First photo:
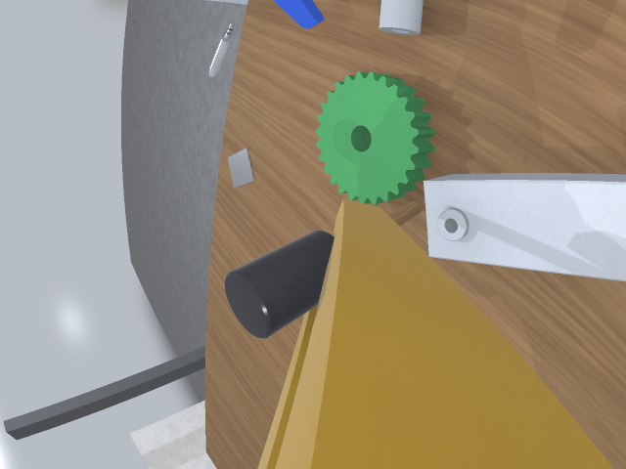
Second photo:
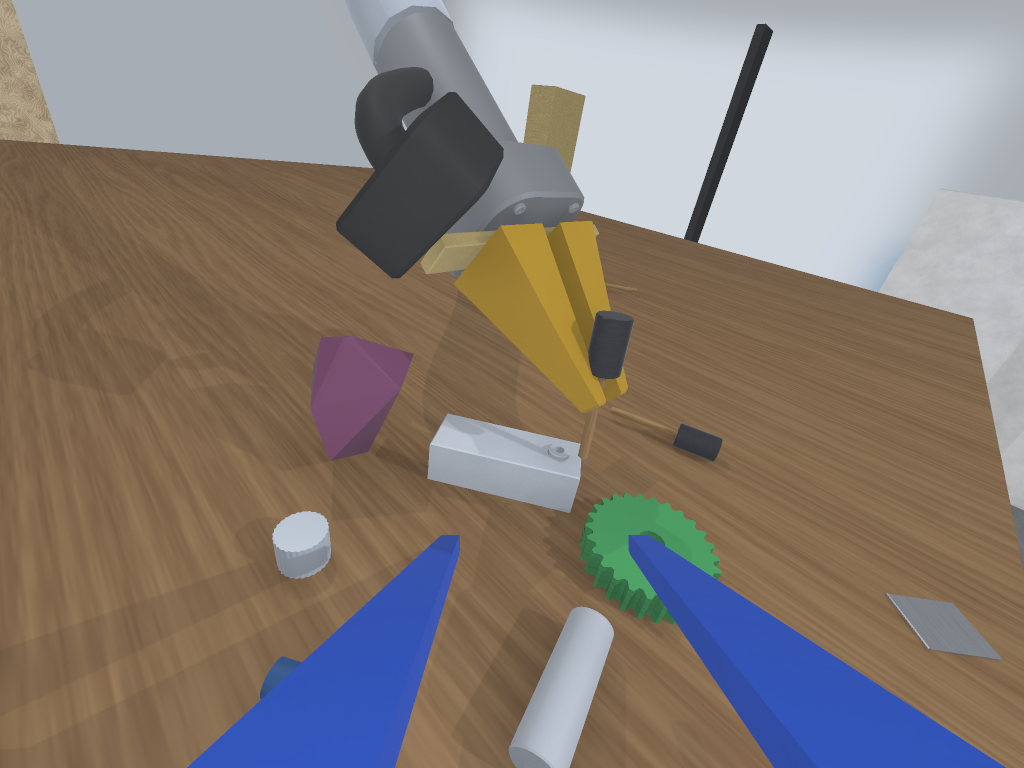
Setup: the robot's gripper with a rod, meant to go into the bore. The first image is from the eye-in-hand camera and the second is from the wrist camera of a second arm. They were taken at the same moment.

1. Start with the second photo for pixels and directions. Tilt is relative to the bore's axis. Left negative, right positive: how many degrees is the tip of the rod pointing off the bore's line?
3°
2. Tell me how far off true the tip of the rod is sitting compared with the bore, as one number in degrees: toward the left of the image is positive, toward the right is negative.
-3°
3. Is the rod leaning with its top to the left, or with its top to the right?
Top to the left
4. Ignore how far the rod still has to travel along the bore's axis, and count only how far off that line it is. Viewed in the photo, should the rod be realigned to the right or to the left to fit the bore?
Left
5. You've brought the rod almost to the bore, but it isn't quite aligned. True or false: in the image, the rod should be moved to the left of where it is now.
True
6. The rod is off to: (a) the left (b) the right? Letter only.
b
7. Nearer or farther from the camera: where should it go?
farther
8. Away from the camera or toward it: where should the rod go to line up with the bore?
Away from it
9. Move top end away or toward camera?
toward
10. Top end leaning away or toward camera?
away
